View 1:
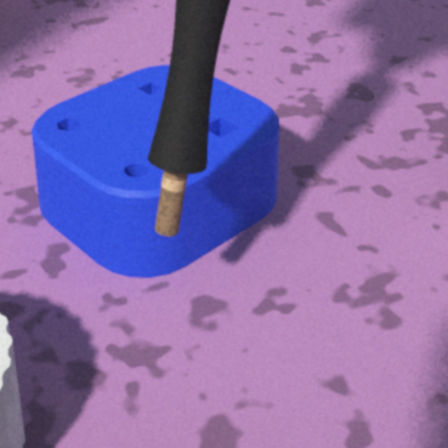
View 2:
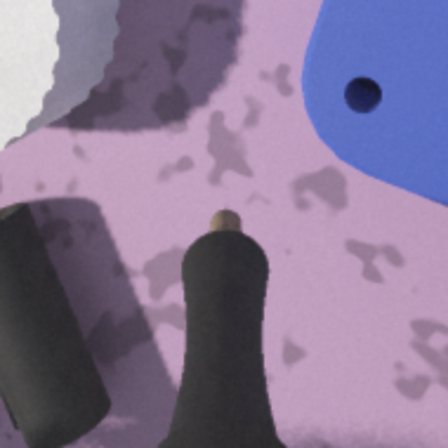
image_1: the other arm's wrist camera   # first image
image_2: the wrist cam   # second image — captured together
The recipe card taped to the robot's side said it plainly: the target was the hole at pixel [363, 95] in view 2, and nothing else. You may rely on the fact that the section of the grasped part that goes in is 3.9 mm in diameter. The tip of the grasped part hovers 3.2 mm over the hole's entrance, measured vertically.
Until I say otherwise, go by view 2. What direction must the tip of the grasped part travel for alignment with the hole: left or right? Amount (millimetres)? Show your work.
Tip at (226, 223), hole at (363, 95)
Gap along the axis ≈ 3.2 mm
Pushed straight in, it lands at (232, 213)
Its miss has a component of 129.2 px left
Scale that way ≈ 8.22 px/mm
Offset = 129.2 / 8.22 = 15.7 mm
Final answer: right, 15.7 mm
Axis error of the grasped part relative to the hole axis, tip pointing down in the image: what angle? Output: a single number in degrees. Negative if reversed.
-2
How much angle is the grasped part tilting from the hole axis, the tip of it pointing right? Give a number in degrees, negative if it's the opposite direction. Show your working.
Tip at (226, 223)
30 mm back along its center line: (223, 372)
If it were straight, that would be at (133, 353)
The difference has a component of 86.9 px right
At about 11.25 px/mm, that's 86.9 / 11.25 = 7.7 mm
Its rear end leans asin(7.7 / 30) = 15° that way, so its tip points left
Final answer: -15
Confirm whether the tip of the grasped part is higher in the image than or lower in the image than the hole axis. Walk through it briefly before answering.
Tip at (226, 223), hole at (363, 95)
Gap along the axis ≈ 3.2 mm
Pushed straight in, it lands at (232, 213)
Its miss has a component of 128.6 px down in the image
Scale that way ≈ 8.03 px/mm
Offset = 128.6 / 8.03 = 16.0 mm
Final answer: lower
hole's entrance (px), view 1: (136, 169)
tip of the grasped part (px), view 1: (166, 230)
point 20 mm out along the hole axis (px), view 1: (131, 73)
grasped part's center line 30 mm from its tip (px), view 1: (194, 50)
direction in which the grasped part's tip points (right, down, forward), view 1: [-0.14, 0.96, 0.23]
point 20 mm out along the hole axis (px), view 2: (340, 143)
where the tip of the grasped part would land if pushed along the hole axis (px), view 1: (166, 246)
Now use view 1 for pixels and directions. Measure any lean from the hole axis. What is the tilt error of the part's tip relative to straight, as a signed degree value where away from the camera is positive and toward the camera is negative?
-11°
